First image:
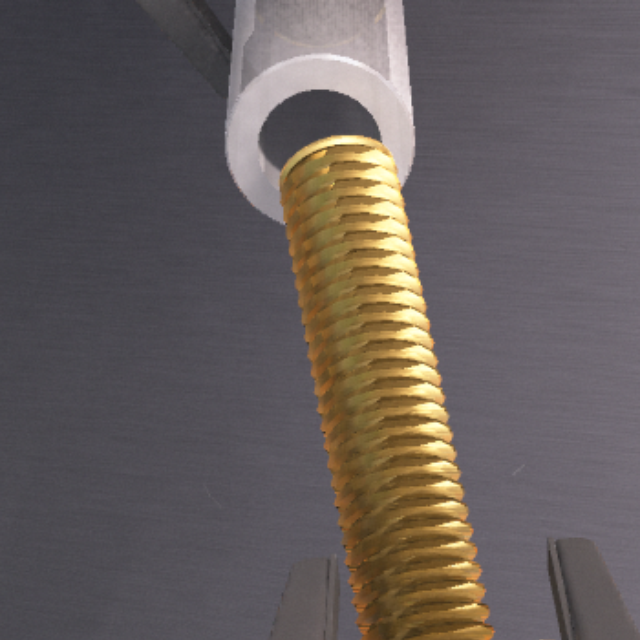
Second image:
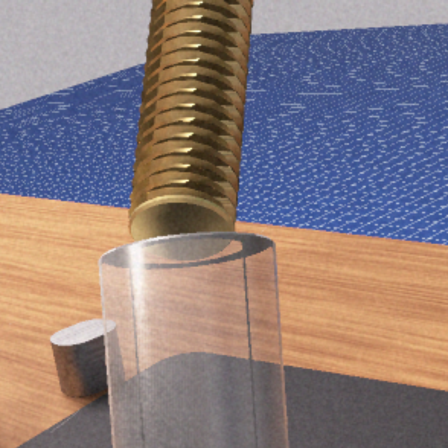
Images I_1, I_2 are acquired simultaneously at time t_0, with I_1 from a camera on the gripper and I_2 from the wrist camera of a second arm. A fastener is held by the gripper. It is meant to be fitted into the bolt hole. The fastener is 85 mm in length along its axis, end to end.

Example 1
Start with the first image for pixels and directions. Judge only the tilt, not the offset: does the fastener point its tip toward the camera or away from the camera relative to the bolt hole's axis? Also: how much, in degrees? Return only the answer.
toward, 22 deg

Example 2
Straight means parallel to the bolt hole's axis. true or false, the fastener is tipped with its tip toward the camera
true

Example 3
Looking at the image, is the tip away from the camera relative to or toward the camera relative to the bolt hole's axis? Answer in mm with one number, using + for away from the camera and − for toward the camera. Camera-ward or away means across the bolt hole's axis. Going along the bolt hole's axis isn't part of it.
1.5

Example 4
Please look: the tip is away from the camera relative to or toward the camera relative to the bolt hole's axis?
away
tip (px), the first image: x=336, y=172
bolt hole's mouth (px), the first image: x=319, y=149
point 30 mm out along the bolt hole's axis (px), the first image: x=320, y=287
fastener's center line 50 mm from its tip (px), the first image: x=404, y=521
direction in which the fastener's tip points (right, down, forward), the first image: [-0.16, -0.95, 0.28]
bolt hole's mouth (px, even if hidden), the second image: x=186, y=251
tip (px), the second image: x=180, y=232
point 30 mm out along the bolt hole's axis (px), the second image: x=170, y=34
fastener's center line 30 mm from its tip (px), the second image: x=197, y=61
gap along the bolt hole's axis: 3.3 mm
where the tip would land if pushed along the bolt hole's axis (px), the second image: x=182, y=255
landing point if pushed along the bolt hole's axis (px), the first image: x=336, y=159

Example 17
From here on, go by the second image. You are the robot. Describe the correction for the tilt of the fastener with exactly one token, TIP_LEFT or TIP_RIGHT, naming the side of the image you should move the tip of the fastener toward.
TIP_RIGHT

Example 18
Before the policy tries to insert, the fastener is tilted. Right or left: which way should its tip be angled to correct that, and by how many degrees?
Right, 8 degrees

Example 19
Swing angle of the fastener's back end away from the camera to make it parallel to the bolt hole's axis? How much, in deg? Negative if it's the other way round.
-22
